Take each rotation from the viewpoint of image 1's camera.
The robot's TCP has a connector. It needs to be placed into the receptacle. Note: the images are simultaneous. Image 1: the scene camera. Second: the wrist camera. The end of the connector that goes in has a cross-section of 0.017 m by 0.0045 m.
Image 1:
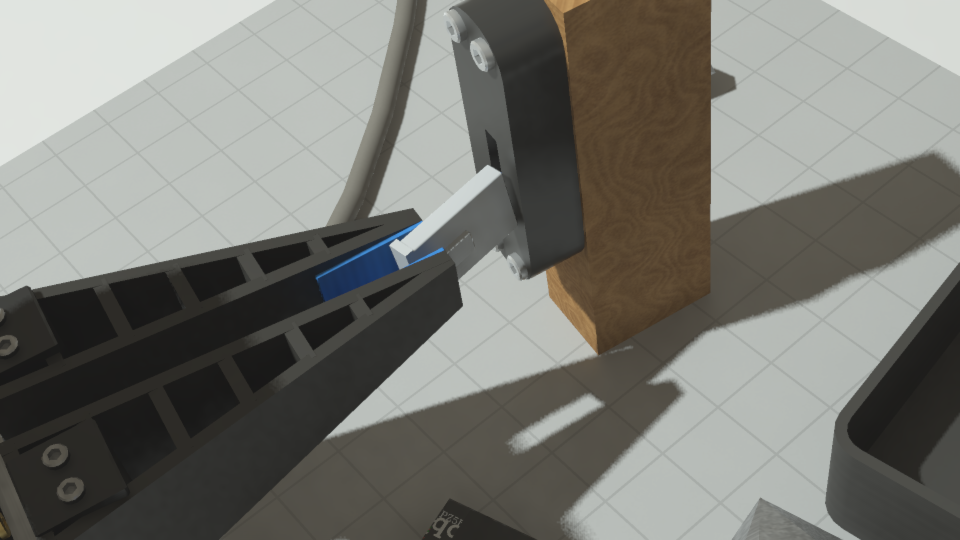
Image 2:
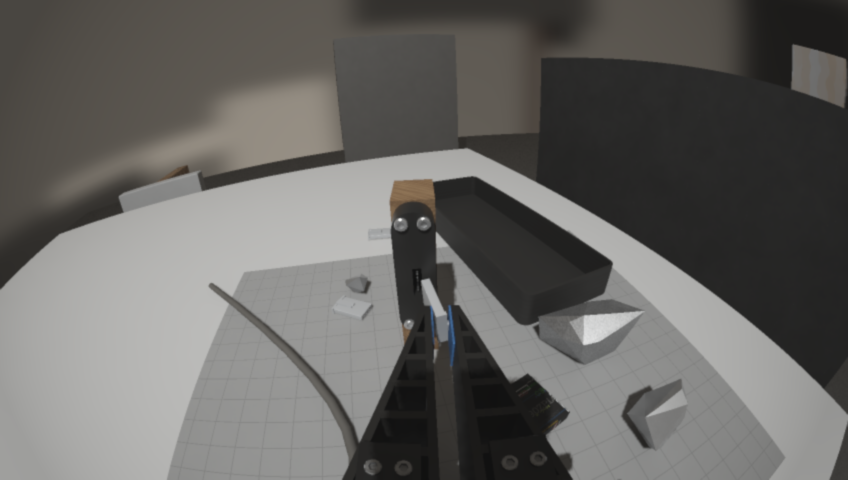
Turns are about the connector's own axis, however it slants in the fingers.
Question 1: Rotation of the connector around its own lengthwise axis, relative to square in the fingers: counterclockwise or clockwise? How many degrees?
Counterclockwise, 5.7 degrees
